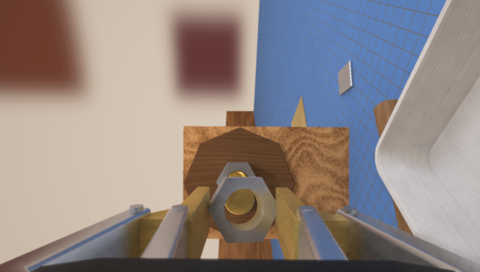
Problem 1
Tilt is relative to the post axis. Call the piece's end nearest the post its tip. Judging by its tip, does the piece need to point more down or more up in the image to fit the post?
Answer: up

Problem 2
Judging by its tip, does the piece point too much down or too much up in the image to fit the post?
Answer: down

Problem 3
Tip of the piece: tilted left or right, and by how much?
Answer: Left by 7.3°
